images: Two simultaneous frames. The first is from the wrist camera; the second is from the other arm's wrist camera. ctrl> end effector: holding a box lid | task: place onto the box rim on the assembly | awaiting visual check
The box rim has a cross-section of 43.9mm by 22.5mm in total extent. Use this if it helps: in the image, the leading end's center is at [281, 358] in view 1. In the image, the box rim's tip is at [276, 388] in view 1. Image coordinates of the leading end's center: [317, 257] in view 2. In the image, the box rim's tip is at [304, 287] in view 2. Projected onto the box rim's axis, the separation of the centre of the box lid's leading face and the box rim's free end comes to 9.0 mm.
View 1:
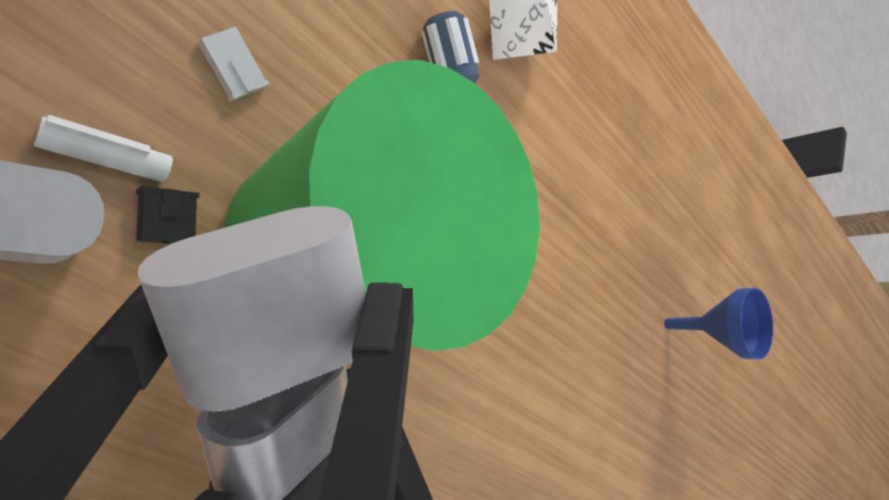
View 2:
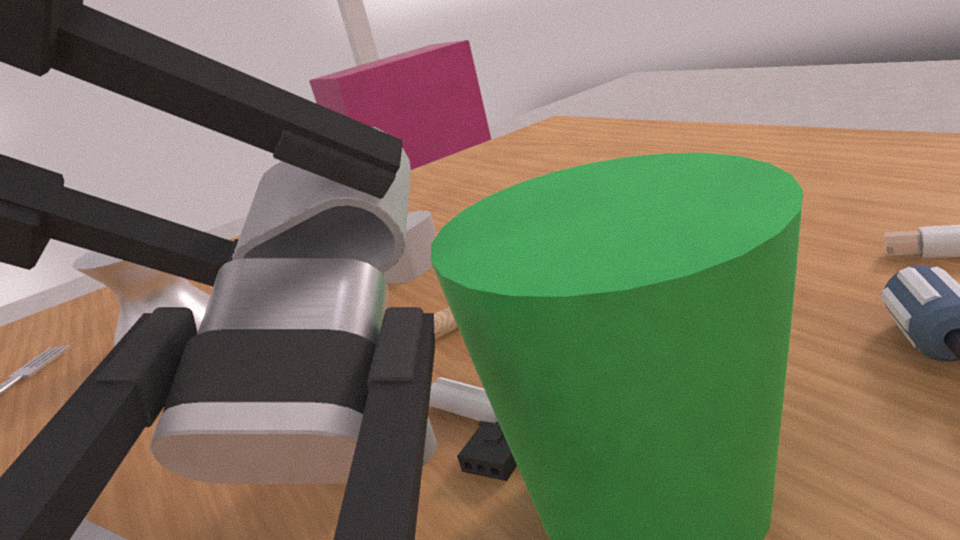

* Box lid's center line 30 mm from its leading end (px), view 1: [253, 256]
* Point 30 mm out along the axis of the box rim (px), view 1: [258, 292]
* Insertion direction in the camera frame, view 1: [0.02, 0.89, 0.45]
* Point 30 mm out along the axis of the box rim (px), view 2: [322, 207]
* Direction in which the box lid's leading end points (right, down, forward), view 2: [0.03, 0.69, -0.72]
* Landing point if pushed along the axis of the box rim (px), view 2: [311, 283]
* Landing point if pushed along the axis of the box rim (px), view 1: [286, 385]
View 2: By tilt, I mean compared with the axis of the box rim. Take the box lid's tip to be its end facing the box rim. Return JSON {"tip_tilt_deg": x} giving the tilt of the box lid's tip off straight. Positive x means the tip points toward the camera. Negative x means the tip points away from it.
{"tip_tilt_deg": 6}
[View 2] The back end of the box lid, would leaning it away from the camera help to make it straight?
No
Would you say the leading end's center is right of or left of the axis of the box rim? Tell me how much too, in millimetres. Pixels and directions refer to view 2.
Right, 2 mm
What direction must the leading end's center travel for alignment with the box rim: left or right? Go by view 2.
Left
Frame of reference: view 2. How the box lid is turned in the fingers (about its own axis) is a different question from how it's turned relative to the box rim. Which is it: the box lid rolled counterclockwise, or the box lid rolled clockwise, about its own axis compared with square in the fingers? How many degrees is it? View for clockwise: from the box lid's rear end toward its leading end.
Counterclockwise, 30°
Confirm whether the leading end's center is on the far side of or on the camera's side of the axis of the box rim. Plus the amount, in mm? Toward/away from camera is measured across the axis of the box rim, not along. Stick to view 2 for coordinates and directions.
Camera's side, 2 mm
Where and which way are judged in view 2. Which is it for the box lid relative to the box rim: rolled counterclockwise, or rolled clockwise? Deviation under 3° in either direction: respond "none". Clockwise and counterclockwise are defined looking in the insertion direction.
Clockwise
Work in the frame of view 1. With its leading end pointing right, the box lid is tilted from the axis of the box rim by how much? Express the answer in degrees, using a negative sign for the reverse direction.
+5
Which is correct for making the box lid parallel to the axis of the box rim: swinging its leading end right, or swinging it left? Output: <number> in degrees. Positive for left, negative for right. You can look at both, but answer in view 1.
+5
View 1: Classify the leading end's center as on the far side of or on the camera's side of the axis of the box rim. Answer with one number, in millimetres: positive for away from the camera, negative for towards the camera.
0
